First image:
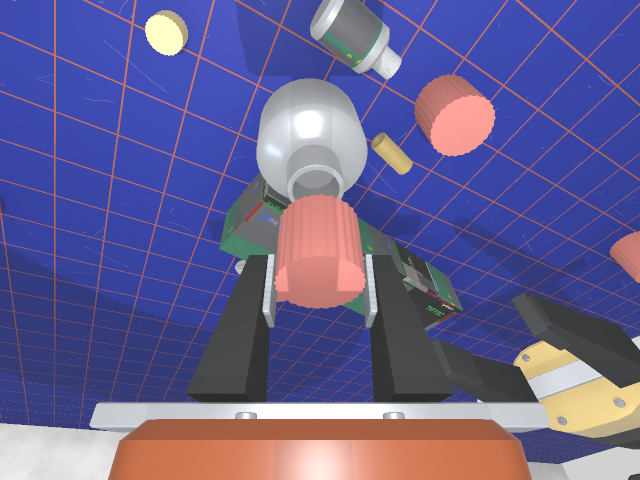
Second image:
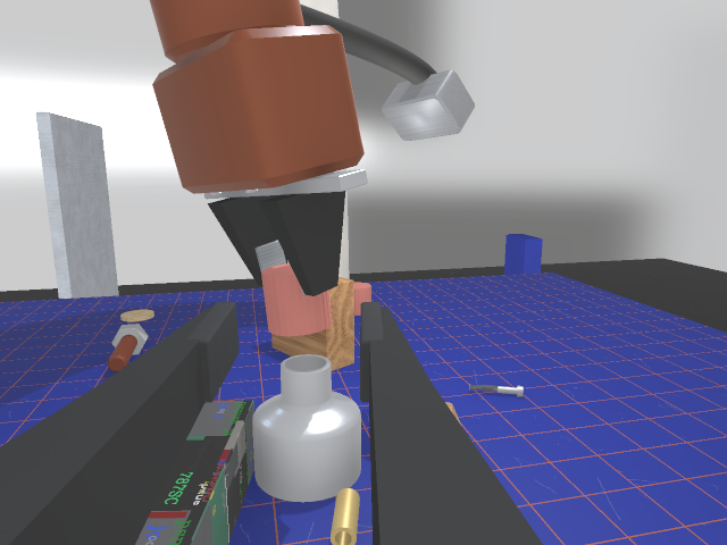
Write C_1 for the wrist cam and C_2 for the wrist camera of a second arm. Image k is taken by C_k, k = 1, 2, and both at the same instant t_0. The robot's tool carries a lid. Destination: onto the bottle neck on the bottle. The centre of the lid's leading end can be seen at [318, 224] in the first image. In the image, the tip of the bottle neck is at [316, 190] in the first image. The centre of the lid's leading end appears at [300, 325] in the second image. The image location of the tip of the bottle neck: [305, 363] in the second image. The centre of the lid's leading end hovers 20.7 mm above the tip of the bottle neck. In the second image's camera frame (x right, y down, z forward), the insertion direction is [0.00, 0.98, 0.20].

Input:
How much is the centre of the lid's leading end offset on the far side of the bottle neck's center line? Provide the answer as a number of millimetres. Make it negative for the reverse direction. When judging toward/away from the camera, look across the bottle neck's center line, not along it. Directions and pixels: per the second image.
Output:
-1.3
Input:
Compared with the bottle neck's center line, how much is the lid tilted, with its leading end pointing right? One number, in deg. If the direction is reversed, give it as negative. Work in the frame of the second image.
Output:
+5
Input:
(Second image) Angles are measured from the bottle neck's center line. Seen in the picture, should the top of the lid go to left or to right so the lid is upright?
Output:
right
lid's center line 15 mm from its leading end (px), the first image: [319, 252]
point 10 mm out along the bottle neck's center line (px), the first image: [317, 204]
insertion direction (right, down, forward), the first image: [-0.07, -0.69, 0.72]
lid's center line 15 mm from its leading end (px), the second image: [297, 297]
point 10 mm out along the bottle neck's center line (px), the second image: [305, 344]
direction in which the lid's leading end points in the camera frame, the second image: [0.08, 0.97, 0.21]
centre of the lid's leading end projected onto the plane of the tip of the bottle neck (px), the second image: [301, 364]
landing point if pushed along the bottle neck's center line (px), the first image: [315, 195]
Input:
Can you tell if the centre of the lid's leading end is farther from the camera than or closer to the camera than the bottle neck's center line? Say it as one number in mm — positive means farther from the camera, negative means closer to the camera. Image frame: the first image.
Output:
+2.5
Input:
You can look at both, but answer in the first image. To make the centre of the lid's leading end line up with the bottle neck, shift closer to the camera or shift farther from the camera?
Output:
closer
